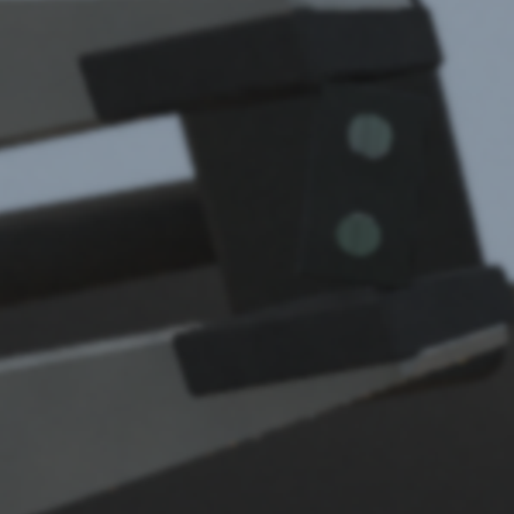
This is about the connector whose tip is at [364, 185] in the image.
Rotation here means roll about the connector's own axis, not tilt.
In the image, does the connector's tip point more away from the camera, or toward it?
Toward

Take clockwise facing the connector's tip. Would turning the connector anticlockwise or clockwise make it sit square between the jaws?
Anticlockwise

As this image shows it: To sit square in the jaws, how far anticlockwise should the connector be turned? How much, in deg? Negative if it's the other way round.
22

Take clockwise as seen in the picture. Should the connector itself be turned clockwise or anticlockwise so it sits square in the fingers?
Anticlockwise
